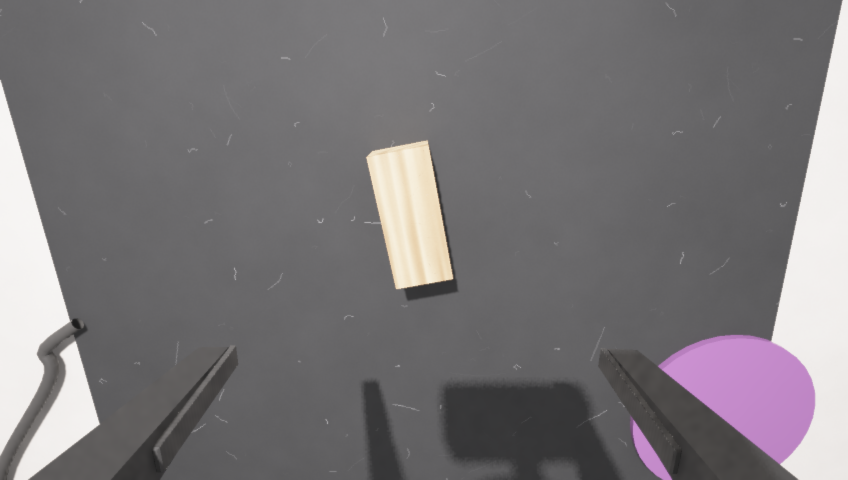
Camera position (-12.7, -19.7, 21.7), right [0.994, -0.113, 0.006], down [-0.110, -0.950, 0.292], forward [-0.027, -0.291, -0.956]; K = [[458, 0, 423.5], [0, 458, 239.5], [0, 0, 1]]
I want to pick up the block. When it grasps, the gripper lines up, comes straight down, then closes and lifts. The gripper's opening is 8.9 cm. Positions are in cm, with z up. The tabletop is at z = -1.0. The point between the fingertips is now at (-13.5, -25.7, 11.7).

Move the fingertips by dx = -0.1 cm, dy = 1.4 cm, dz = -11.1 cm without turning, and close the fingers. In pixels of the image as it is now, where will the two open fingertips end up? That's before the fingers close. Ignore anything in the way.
(319, 202) and (508, 203)

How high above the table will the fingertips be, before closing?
1.6 cm

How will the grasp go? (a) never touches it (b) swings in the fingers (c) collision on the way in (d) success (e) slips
d

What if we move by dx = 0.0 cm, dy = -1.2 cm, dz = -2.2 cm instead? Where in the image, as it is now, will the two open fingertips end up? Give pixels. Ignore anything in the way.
(275, 350) and (571, 352)

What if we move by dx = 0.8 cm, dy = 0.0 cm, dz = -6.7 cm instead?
(323, 259) and (553, 261)

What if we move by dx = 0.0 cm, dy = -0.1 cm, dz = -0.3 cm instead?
(243, 352) and (594, 354)
